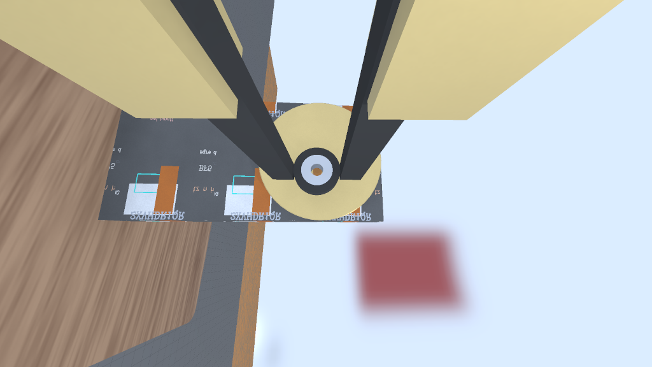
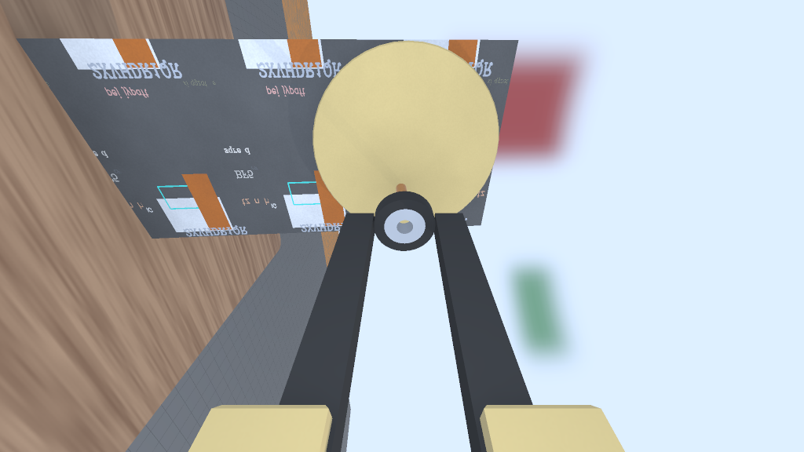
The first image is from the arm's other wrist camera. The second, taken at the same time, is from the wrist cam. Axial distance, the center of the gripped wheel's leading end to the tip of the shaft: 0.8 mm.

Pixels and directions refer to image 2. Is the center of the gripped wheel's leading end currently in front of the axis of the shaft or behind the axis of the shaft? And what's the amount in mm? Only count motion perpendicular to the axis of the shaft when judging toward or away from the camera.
2.1 mm behind
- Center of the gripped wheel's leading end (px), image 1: (316, 173)
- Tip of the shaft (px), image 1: (317, 170)
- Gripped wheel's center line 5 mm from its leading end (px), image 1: (316, 171)
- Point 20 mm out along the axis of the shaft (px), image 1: (318, 160)
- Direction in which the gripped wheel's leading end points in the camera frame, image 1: [-0.05, 0.19, 0.98]
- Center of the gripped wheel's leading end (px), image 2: (403, 216)
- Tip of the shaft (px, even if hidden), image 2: (404, 212)
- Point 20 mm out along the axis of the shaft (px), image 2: (408, 235)
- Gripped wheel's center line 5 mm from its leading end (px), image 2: (404, 222)
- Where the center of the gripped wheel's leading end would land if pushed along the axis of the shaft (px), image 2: (403, 215)
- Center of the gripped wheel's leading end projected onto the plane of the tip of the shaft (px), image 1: (316, 173)
